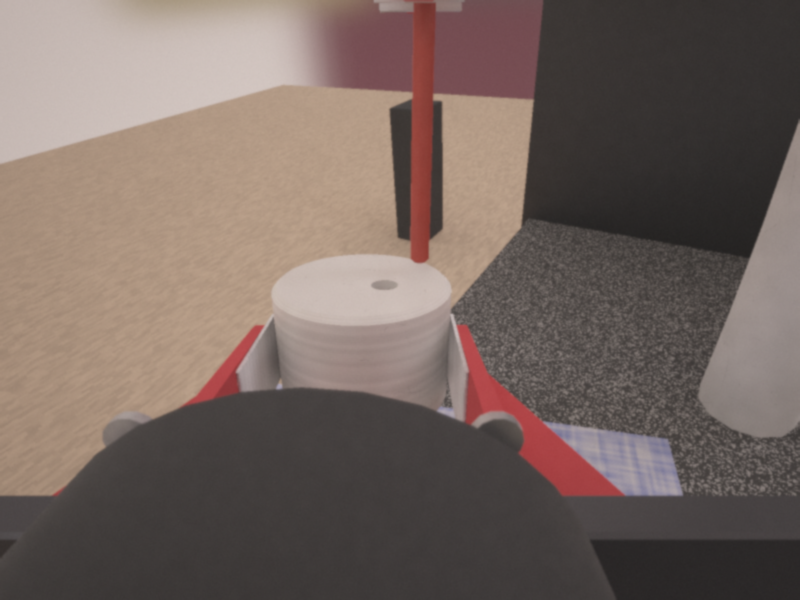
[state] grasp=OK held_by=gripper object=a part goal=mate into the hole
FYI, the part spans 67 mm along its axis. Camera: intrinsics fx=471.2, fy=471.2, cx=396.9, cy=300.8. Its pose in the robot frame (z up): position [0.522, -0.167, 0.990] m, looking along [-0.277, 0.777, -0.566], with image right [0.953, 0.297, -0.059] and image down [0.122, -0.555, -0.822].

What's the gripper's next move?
Move the part 0.77 cm left and 0.82 cm toward the camera. Then push it straight in.
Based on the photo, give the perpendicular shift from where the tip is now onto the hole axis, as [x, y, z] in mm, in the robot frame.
[-5.0, -9.9, 2.0]
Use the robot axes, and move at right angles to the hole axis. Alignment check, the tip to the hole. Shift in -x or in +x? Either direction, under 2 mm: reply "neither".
-x
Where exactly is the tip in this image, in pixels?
[419, 261]
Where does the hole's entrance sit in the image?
[384, 285]
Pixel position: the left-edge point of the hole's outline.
[370, 284]
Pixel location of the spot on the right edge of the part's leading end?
[425, 261]
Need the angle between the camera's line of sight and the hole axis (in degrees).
68°
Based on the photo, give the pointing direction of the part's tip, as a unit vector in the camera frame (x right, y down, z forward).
[0.00, 0.91, 0.40]
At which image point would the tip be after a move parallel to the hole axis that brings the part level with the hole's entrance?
[419, 271]
